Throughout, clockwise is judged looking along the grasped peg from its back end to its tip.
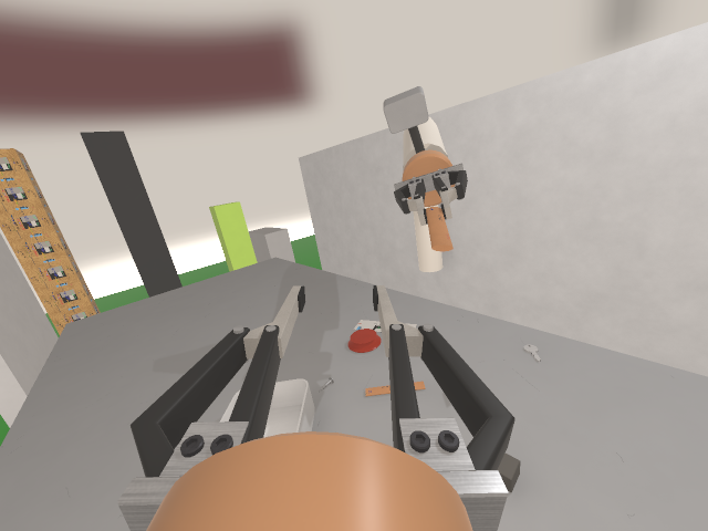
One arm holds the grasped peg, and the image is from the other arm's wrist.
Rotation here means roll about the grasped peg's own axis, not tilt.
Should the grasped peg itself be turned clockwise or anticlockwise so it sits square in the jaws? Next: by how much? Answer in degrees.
clockwise, 16°

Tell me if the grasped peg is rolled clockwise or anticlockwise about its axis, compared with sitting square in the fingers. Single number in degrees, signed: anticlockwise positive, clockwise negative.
16
